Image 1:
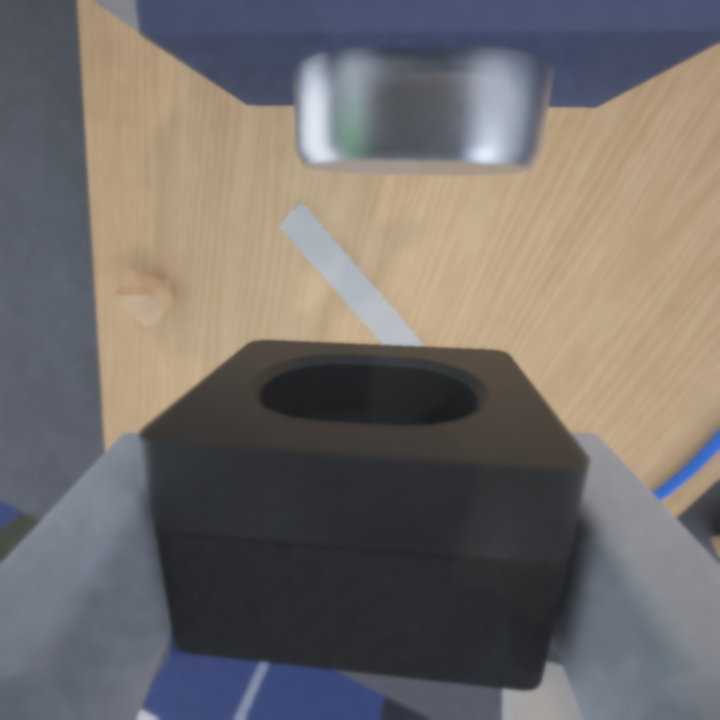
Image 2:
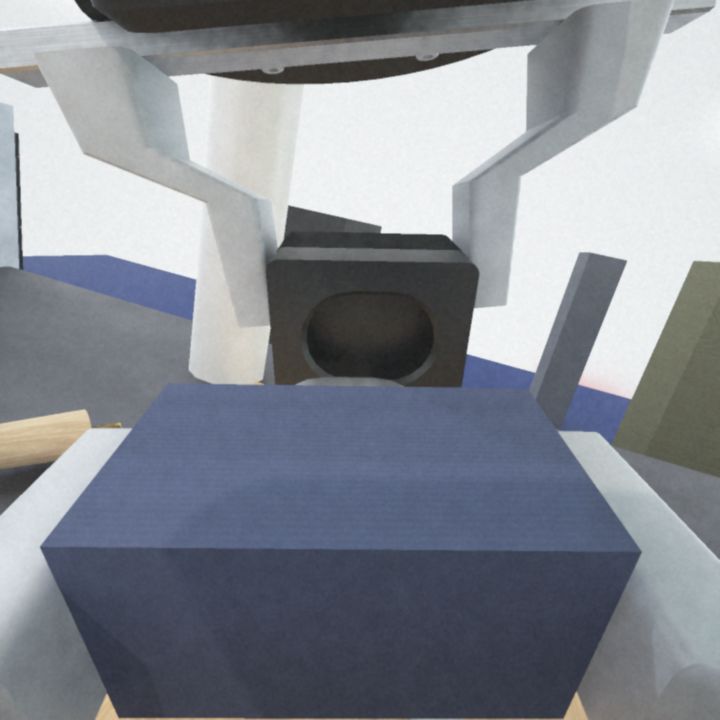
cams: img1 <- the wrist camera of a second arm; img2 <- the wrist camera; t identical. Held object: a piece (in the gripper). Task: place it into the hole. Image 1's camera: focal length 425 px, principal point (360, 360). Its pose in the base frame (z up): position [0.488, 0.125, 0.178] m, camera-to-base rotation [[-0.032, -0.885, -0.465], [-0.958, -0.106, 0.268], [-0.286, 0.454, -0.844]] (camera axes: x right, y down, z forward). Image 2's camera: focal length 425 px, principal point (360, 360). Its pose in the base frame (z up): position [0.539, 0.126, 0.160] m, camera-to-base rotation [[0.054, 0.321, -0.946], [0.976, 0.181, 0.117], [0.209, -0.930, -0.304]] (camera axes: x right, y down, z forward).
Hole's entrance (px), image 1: (367, 382)
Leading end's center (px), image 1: (413, 169)
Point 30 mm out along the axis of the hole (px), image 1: (375, 65)
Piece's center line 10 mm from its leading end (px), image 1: (421, 50)
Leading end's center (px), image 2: (349, 427)
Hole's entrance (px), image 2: (370, 342)
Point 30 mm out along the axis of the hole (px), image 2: (380, 448)
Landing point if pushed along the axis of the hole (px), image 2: (349, 356)
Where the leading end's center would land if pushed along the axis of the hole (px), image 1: (403, 375)

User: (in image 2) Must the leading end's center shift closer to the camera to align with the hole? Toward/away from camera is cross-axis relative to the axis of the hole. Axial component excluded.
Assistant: Yes

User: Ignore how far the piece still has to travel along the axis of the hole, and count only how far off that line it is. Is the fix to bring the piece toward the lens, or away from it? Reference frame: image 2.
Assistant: Toward the lens, 3 mm.

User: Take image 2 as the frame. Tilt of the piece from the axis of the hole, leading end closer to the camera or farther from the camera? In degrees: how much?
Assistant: Farther, 1 deg

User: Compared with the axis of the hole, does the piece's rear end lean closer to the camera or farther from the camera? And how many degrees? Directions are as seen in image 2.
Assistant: Closer, 1 deg

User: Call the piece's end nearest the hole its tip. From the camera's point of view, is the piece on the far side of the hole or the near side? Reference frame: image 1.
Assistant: The far side

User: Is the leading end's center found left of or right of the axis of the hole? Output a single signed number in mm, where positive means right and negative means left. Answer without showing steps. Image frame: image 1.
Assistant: +4
